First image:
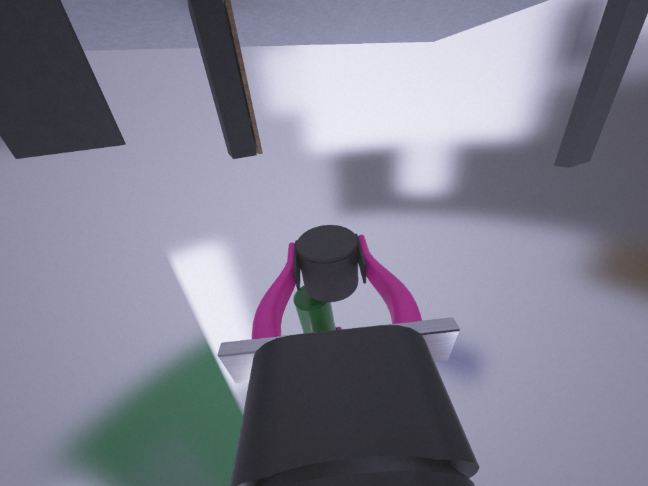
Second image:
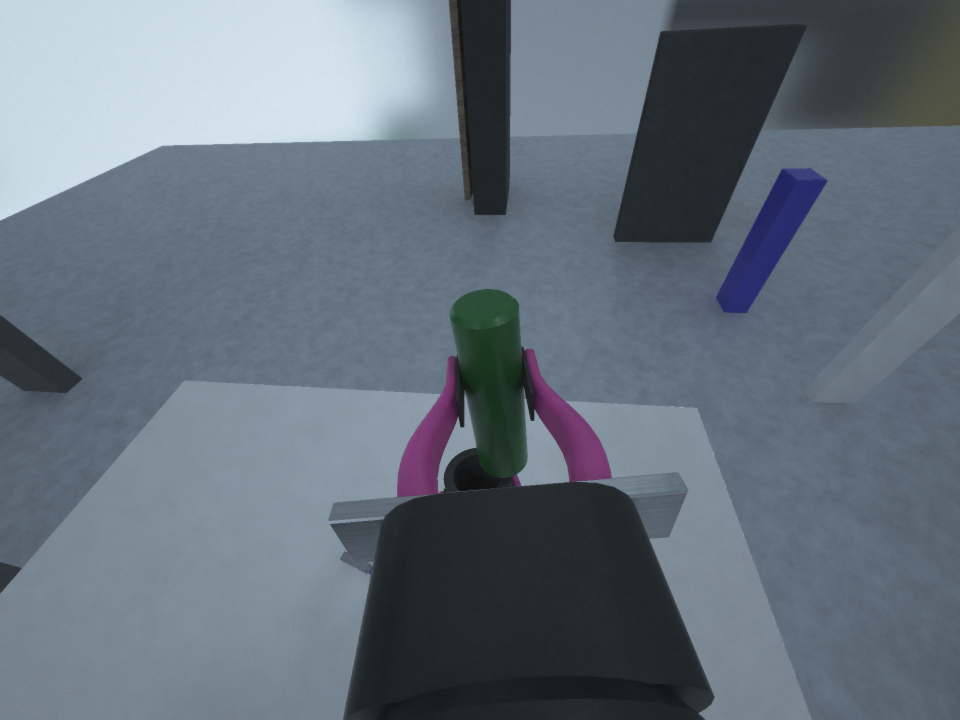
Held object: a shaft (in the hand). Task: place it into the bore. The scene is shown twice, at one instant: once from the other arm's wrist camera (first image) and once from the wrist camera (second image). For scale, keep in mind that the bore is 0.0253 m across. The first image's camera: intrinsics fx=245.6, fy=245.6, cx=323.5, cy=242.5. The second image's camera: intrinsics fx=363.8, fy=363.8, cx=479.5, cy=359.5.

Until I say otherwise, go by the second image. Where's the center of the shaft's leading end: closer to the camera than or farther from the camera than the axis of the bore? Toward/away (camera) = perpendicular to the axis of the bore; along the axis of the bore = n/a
Farther
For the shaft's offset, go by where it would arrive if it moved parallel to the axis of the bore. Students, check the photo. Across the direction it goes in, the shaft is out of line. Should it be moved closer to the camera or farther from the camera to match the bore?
Closer
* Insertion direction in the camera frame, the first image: [-0.10, -0.80, -0.59]
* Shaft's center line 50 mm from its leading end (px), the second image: [494, 389]
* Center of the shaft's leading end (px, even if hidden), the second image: [503, 458]
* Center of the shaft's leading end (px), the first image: [310, 294]
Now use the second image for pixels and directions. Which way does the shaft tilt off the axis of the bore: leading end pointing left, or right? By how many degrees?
Right, 2.0°
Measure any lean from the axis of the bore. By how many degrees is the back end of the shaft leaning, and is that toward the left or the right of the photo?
2.0°, toward the left.
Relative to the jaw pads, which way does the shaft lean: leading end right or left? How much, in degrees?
Right, 1.4°
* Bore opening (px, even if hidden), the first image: [331, 281]
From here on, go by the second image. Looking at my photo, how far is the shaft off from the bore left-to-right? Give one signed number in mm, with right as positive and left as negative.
+15 mm
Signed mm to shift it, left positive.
15 mm
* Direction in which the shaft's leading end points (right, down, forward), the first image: [-0.13, -0.80, -0.58]
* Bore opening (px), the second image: [477, 474]
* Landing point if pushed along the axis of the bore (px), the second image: [504, 468]
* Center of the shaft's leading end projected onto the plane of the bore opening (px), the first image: [309, 285]
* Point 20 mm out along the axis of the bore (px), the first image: [333, 301]
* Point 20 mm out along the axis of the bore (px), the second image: [473, 451]
